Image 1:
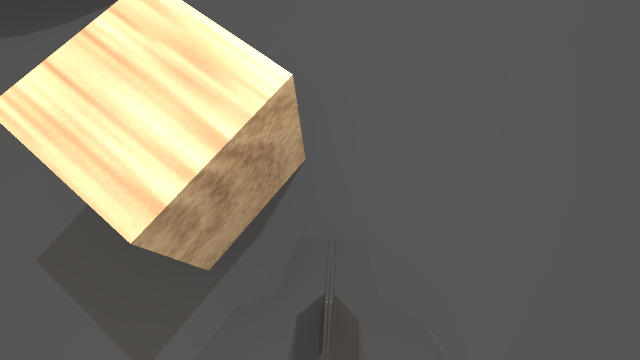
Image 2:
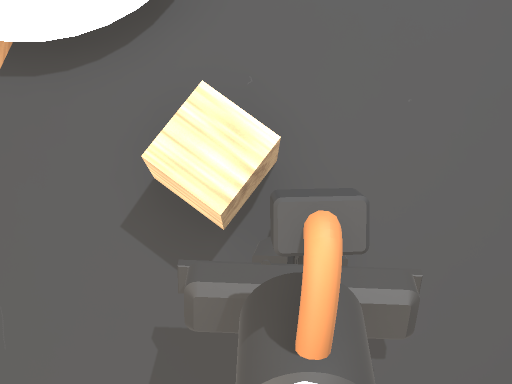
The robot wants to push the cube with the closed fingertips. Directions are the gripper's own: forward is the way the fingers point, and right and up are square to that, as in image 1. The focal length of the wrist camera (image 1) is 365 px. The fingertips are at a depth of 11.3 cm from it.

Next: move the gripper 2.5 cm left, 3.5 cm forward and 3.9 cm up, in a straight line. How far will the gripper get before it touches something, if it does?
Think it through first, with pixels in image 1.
Path of the gripper's tip: (330, 266) to (269, 114)
Height above the table: 0.9 cm to 0.9 cm
After 2.2 cm, a finger hits the cube at (273, 173).
Answer: About 2.2 cm
